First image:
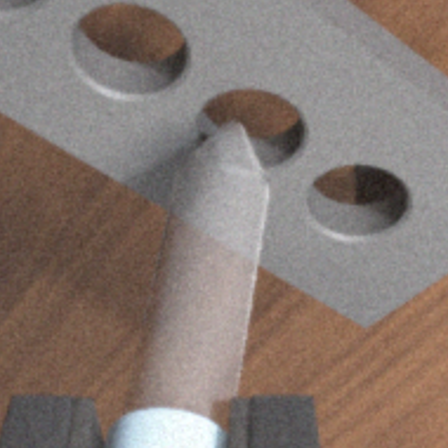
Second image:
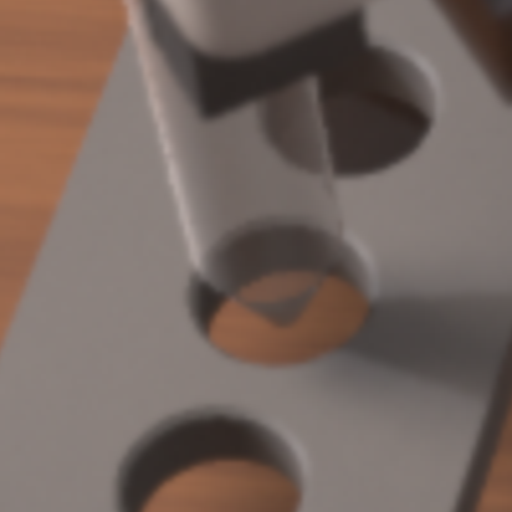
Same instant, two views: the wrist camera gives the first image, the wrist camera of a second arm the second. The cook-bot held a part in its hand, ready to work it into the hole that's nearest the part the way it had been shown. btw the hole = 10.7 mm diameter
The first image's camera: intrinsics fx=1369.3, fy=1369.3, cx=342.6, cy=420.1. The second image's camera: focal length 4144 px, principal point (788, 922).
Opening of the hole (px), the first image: (250, 133)
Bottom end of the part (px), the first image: (232, 129)
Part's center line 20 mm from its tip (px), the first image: (204, 278)
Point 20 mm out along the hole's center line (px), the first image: (241, 287)
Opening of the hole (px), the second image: (283, 290)
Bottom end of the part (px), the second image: (283, 311)
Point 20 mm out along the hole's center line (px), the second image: (236, 70)
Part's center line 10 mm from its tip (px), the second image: (262, 218)
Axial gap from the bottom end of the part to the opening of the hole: 0.2 mm
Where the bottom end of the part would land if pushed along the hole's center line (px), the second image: (283, 314)
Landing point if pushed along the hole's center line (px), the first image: (232, 127)

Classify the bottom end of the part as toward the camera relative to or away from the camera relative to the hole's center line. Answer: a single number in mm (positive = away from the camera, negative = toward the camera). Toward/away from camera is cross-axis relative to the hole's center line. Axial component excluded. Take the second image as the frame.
-1.8

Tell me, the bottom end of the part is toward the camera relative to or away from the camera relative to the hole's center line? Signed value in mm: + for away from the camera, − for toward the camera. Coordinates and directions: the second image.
-1.8

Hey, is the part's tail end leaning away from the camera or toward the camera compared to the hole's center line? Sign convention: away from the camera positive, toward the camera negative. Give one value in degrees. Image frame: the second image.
-4.9

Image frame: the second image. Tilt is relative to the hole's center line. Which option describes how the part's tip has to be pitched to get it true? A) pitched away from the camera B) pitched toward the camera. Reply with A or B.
B
